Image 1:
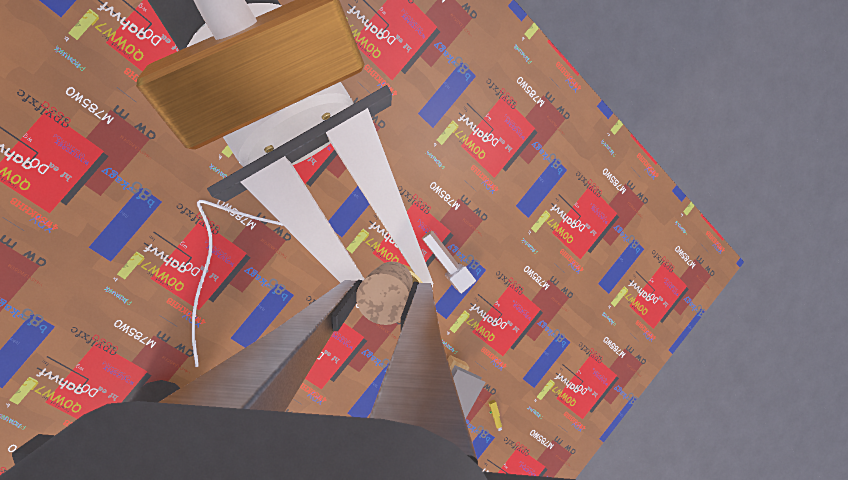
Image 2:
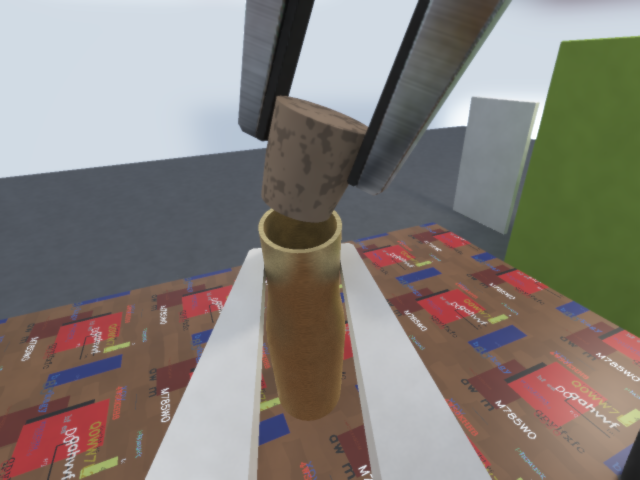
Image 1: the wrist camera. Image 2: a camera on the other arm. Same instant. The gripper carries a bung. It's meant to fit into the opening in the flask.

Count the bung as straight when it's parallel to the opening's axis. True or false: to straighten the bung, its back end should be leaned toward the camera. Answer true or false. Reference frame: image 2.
true
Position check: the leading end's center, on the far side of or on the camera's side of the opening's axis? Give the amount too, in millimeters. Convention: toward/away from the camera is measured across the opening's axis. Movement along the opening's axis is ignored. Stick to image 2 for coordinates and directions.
8.4 mm to the camera's side
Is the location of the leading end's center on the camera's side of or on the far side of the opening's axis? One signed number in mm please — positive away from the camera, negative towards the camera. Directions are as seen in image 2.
-8.4
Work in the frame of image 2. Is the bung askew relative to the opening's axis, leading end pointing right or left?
left
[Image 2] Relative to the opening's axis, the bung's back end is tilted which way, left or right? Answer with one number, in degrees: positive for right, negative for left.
19.9
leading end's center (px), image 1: (393, 279)
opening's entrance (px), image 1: (400, 293)
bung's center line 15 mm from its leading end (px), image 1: (386, 292)
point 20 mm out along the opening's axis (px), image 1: (401, 296)
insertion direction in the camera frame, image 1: [-0.09, 0.08, 0.99]
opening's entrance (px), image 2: (300, 224)
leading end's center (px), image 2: (296, 203)
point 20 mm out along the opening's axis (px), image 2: (297, 165)
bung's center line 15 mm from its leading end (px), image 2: (314, 148)
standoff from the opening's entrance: 13.8 mm
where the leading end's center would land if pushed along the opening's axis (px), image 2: (299, 242)
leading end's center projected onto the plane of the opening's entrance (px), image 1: (392, 279)
